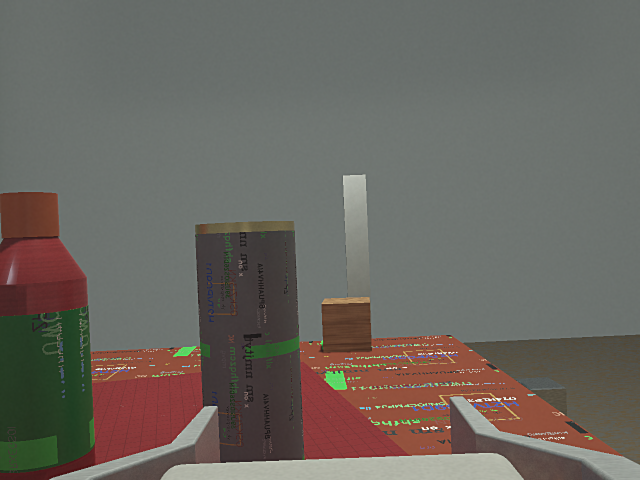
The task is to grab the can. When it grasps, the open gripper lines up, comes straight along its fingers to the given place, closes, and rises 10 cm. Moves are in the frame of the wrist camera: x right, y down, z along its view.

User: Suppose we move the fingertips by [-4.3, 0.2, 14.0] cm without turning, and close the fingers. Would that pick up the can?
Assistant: Yes.

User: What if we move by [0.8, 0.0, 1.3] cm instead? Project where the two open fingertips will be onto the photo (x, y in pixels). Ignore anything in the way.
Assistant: [251, 429] and [466, 421]

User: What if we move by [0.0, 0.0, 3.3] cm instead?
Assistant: [236, 409] and [428, 402]

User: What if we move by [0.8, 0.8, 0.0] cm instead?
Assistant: [247, 470] and [479, 462]

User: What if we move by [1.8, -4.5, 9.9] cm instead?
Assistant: [296, 269] and [441, 263]

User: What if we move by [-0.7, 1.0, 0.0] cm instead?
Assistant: [193, 477] and [425, 468]

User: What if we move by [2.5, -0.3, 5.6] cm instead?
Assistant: [308, 384] and [481, 377]
